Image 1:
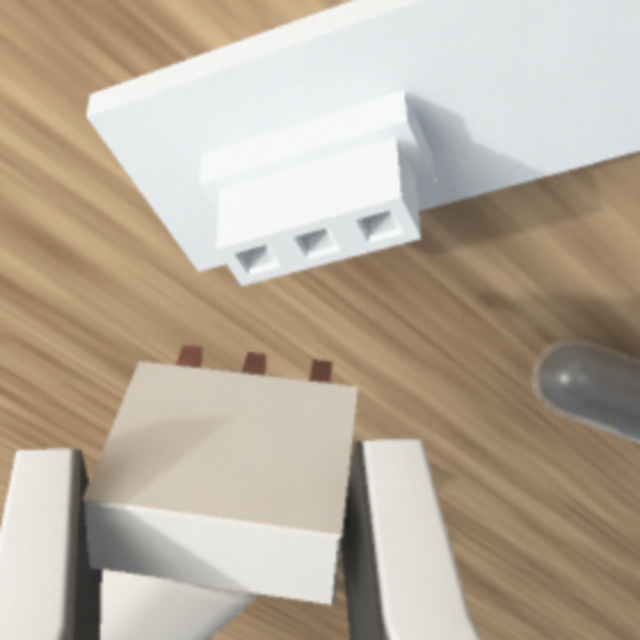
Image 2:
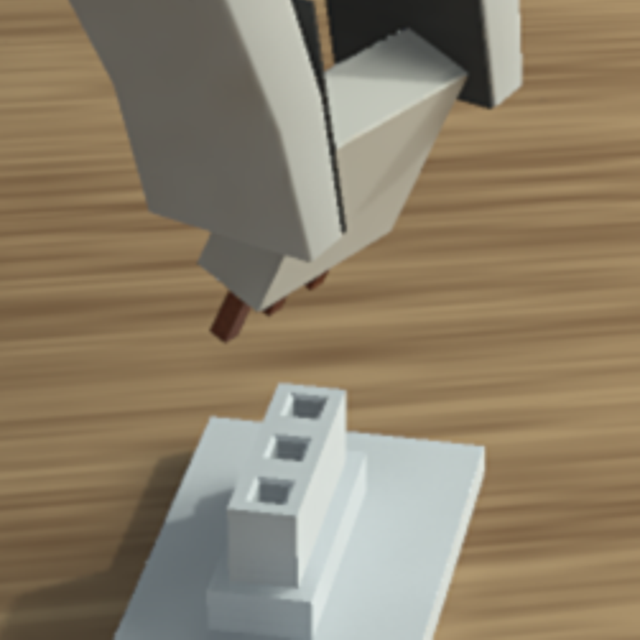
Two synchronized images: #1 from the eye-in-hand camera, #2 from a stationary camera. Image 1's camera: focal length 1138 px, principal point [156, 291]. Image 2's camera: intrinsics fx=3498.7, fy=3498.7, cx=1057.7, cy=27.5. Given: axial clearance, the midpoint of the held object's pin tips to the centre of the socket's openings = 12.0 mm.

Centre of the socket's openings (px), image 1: [317, 243]
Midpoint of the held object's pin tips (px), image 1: [256, 360]
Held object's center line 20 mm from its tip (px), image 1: [231, 462]
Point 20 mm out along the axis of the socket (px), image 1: [319, 376]
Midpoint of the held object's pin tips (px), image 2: [266, 306]
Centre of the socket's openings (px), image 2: [287, 447]
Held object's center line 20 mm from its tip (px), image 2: [328, 179]
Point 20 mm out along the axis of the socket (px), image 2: [285, 302]
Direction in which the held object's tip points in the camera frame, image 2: [-0.45, 0.75, 0.49]
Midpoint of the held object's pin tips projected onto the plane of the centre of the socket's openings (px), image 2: [268, 392]
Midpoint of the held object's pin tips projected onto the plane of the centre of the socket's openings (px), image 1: [258, 285]
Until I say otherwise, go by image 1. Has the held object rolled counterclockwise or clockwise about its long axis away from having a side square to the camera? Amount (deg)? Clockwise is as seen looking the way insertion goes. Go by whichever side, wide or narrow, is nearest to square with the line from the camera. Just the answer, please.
9° counterclockwise
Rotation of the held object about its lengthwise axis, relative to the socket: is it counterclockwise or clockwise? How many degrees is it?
24° clockwise
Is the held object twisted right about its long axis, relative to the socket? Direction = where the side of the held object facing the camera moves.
Yes
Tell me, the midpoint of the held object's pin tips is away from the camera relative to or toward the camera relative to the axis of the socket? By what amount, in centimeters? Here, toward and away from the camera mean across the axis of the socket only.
0.8 cm away
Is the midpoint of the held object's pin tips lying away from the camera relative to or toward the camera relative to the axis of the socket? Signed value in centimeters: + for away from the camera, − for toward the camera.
+0.8
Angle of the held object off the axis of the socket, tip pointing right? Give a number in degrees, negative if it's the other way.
+6
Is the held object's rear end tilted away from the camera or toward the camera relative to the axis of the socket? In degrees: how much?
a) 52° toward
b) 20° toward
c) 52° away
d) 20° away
b
